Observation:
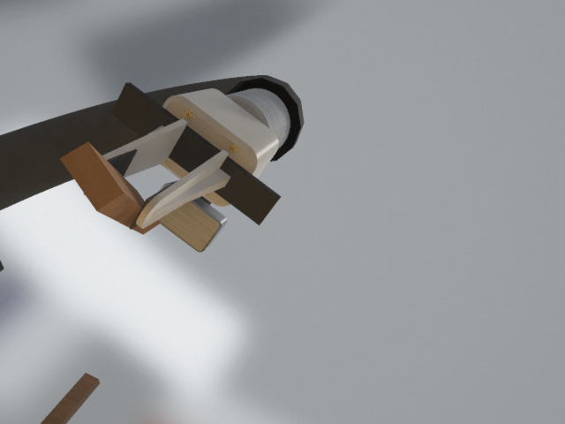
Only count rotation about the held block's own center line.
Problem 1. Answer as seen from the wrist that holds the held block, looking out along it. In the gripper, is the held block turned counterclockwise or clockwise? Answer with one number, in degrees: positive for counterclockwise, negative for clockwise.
18
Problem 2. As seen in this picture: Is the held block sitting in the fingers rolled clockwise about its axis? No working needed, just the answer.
yes
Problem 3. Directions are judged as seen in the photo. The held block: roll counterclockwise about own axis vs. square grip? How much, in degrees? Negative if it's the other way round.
-18
